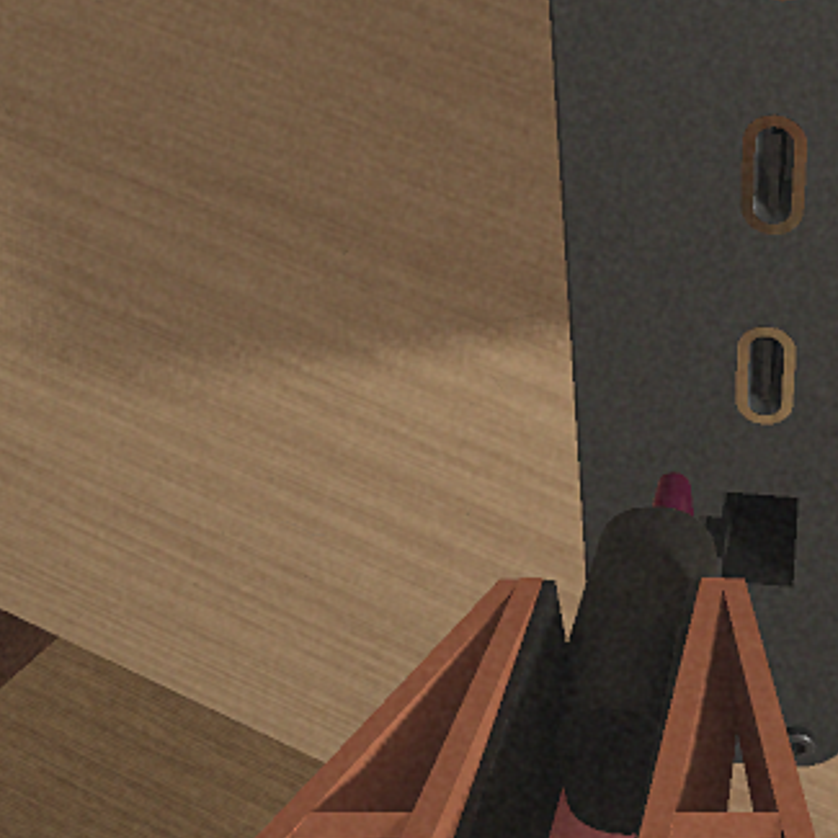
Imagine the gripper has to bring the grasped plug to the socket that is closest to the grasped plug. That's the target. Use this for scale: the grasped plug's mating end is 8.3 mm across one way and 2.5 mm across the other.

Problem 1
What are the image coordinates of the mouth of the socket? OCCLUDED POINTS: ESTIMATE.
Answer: (765, 376)
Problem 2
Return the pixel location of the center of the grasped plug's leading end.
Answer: (678, 511)
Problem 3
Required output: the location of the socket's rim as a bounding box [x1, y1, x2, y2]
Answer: [747, 336, 784, 415]
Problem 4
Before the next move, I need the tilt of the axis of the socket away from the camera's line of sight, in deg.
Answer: 39°
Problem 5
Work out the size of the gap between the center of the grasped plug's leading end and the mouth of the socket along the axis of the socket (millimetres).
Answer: 13.9 mm
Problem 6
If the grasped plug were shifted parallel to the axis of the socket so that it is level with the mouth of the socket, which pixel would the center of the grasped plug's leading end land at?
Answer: (705, 398)
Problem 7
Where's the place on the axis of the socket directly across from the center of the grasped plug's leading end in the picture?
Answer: (745, 488)
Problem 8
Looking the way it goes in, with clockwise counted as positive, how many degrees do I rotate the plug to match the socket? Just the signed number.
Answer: +5
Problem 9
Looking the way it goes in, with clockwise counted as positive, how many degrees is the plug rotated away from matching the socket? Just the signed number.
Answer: -5
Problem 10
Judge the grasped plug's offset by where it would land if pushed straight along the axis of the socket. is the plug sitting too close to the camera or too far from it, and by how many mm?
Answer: too far from the camera, 3.7 mm
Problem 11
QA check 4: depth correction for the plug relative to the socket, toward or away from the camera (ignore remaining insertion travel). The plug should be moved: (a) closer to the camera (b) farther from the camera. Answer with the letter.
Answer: a
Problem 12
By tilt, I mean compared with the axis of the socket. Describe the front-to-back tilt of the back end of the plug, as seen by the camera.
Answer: Leaning toward the camera
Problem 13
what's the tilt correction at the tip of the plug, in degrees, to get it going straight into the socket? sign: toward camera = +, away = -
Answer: +3°
